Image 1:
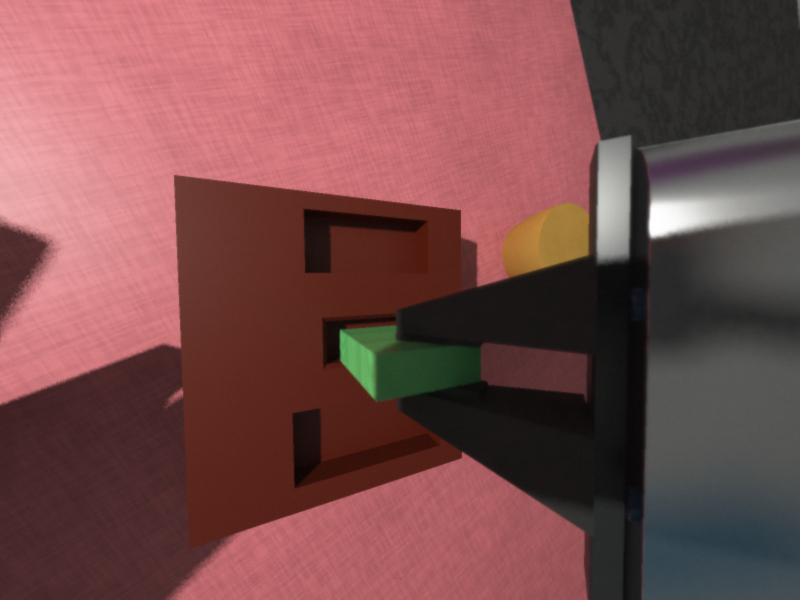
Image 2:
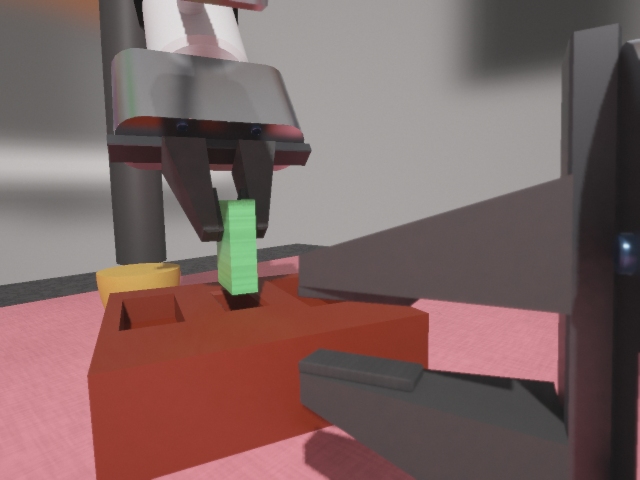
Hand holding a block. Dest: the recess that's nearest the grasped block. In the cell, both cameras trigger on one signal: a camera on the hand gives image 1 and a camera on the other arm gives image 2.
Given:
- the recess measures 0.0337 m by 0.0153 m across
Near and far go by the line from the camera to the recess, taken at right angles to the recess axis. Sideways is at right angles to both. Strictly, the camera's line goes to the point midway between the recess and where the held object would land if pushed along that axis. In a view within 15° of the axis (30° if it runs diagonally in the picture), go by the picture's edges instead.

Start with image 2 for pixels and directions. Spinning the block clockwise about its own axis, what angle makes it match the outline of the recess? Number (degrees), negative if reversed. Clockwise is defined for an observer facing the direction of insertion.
0
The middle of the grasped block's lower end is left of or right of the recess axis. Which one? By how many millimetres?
0 mm
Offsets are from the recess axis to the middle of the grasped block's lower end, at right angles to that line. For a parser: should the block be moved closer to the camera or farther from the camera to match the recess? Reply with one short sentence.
It should be moved closer to the camera.
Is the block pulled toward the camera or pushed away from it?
pushed
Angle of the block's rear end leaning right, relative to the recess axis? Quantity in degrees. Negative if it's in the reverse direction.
0
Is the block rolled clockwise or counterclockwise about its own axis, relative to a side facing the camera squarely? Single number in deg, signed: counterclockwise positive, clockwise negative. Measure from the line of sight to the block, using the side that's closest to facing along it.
+13
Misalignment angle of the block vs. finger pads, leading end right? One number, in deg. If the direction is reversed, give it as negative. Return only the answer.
0
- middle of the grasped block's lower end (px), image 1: (380, 341)
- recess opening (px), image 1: (373, 339)
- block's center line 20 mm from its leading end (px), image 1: (403, 353)
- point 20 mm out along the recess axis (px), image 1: (393, 350)
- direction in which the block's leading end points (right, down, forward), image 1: [-0.44, -0.03, 0.90]
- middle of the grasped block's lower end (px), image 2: (236, 286)
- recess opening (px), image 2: (238, 298)
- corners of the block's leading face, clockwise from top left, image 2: (218, 281), (240, 279), (257, 292), (232, 295)
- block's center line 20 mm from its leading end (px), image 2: (235, 241)
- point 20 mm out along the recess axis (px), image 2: (236, 252)
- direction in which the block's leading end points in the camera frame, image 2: [0.02, 0.99, 0.10]
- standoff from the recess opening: 5 mm
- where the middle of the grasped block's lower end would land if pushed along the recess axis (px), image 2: (237, 297)
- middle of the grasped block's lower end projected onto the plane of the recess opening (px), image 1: (376, 338)
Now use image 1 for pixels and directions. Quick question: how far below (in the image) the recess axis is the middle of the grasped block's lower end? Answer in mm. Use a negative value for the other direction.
-1
